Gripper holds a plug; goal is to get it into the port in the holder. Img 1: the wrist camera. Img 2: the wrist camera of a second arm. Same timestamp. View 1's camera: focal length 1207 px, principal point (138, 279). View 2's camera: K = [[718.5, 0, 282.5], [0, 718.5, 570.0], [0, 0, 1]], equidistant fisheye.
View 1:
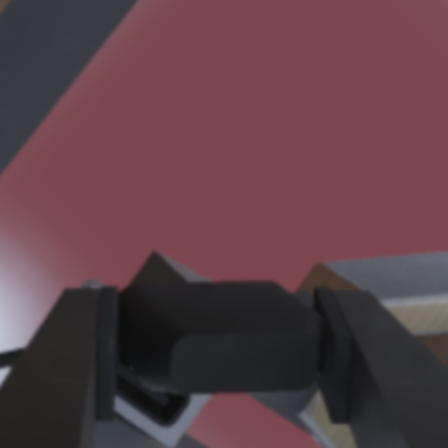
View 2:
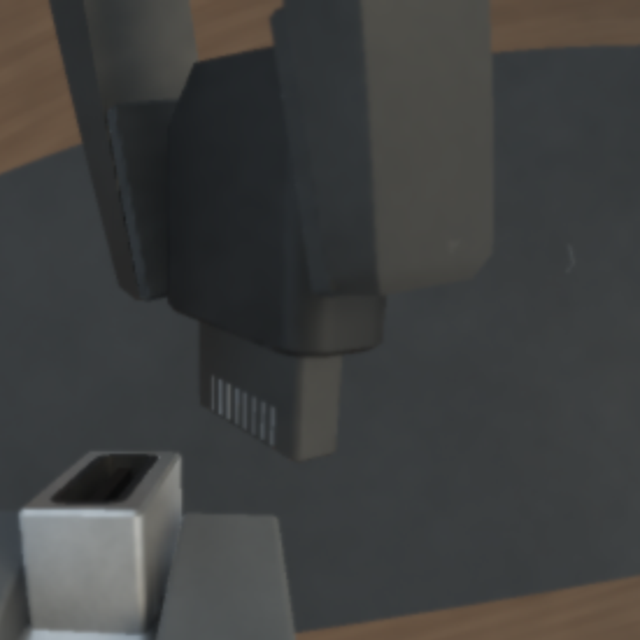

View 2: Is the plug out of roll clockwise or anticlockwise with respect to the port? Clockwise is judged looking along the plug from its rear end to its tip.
anticlockwise

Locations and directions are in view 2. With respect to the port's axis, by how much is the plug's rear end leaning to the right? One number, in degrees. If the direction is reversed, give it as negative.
-1

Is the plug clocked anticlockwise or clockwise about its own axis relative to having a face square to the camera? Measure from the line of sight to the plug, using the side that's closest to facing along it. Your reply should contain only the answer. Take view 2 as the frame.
anticlockwise

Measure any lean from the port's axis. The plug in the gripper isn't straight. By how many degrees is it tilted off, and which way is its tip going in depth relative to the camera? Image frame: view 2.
11°, tip away from the camera

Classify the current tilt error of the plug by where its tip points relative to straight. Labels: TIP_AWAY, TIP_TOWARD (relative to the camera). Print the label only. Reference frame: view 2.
TIP_AWAY

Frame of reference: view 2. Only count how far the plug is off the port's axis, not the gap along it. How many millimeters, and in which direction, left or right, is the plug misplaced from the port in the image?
14.5 mm, right

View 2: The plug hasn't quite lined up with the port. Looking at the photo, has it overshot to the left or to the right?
It has overshot to the right.
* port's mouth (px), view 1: (129, 376)
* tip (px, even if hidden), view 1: (185, 299)
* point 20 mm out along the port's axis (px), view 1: (129, 404)
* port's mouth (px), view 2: (109, 476)
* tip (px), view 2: (262, 426)
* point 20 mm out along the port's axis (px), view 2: (106, 266)
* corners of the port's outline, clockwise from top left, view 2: (56, 501), (105, 456), (152, 456), (115, 502)
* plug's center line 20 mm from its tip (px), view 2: (268, 211)
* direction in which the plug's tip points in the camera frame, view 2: [-0.04, 0.84, 0.54]
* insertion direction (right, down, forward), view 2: [-0.03, 0.93, 0.37]
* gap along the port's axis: 4.9 mm
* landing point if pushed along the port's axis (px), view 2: (261, 477)
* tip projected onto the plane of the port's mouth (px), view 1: (183, 295)

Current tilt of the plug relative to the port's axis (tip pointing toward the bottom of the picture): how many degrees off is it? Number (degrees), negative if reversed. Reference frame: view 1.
-6

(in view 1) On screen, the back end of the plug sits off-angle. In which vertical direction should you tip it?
Up

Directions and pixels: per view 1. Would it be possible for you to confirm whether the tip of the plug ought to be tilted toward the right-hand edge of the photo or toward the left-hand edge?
It ought to be tilted toward the right-hand edge.

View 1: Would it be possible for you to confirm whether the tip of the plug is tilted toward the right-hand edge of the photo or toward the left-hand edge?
It is tilted toward the left-hand edge.

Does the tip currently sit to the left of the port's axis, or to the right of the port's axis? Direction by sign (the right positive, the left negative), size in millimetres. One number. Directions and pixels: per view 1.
8.0

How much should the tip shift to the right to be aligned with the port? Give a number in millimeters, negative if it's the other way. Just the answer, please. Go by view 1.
-8.0
